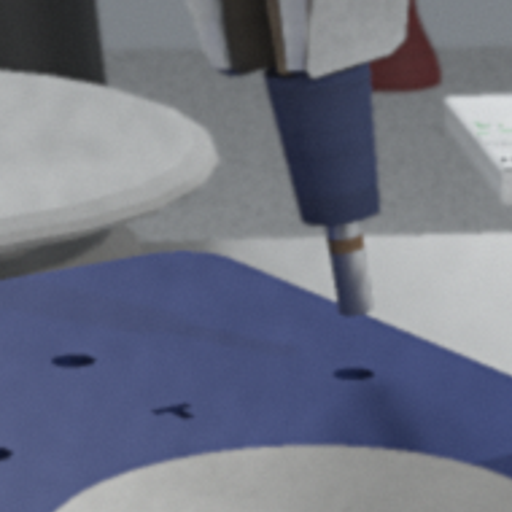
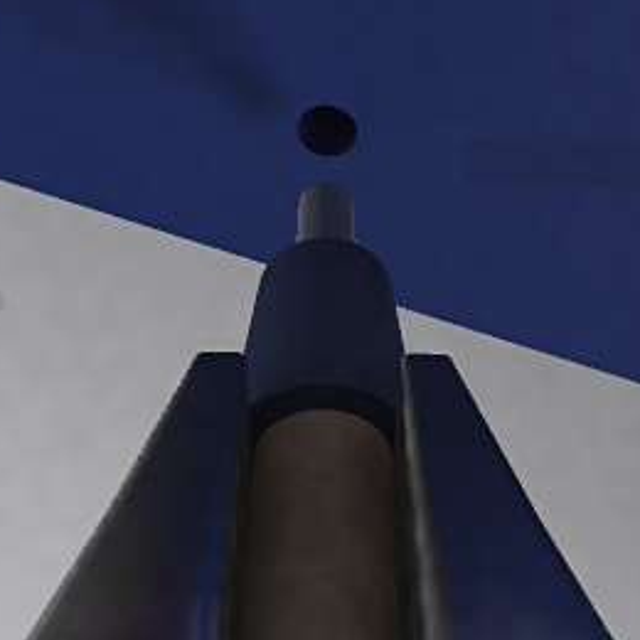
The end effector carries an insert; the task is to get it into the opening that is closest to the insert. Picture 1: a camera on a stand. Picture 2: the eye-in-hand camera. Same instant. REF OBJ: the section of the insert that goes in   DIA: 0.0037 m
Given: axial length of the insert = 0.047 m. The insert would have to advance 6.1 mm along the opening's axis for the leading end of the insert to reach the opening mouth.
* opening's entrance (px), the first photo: (353, 374)
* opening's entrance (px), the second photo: (327, 131)
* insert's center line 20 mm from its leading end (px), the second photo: (323, 397)
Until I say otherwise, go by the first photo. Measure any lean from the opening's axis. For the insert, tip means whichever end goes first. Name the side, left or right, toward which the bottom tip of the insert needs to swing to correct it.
left
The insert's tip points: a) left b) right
b
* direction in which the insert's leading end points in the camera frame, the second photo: [0.02, -0.56, 0.83]
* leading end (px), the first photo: (357, 311)
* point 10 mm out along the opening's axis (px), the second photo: (305, 217)
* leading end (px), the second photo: (326, 204)
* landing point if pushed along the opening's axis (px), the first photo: (357, 368)
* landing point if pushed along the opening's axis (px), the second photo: (338, 152)
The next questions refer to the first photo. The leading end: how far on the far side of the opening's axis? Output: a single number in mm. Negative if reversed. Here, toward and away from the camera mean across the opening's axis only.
1.8
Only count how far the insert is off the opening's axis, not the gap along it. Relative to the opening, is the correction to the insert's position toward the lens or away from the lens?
Toward the lens
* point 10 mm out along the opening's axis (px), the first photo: (352, 279)
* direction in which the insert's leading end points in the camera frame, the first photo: [0.11, 0.93, 0.35]
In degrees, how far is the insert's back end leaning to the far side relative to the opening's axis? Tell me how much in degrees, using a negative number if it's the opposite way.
1
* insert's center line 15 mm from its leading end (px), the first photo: (333, 168)
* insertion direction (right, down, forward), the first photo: [-0.05, 0.93, 0.35]
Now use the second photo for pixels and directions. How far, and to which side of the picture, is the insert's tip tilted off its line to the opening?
7° to the left
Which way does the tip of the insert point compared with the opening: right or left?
Left
